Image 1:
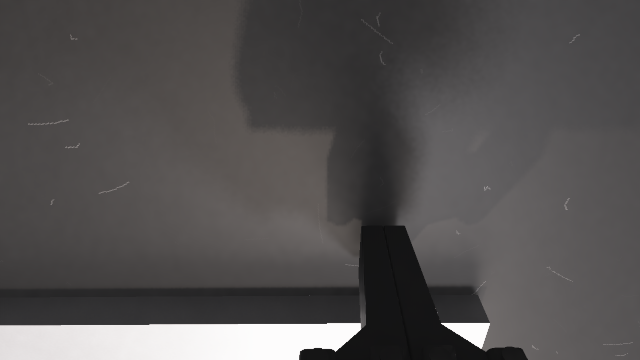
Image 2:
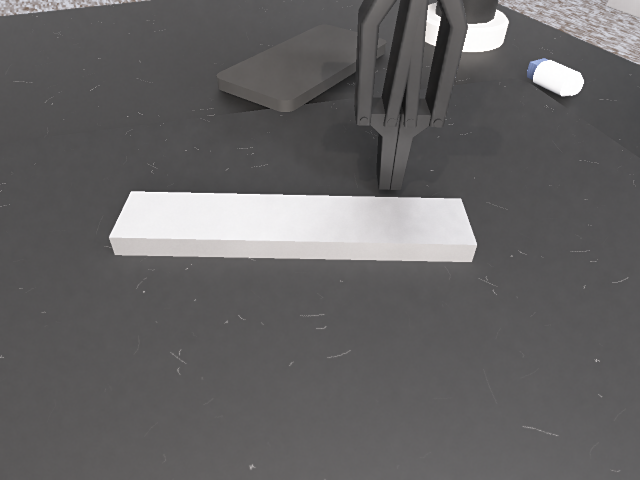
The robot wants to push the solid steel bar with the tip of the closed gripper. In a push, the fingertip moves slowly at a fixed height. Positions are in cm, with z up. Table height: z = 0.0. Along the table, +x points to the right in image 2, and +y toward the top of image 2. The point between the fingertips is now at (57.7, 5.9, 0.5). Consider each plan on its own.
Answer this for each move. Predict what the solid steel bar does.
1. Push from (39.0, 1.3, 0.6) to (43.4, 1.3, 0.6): It slides along with almost no turn.
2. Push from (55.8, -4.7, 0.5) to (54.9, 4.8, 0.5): It slides, and turns counterclockwise by about 35° (seen from above).
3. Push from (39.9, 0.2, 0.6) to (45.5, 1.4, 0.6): It slides along with almost no turn.
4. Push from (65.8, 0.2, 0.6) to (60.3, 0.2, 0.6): It slides along with almost no turn.
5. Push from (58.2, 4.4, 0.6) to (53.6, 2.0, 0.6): It slides, and turns clockwise by about 10° (seen from above).
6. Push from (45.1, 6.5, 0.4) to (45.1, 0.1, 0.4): It slides, and turns counterclockwise by about 20° (seen from above).
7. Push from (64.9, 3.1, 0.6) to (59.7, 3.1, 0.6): It slides along with almost no turn.
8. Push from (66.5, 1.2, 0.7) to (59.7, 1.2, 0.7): It slides along with almost no turn.
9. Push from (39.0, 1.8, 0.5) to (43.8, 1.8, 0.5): It slides along with almost no turn.
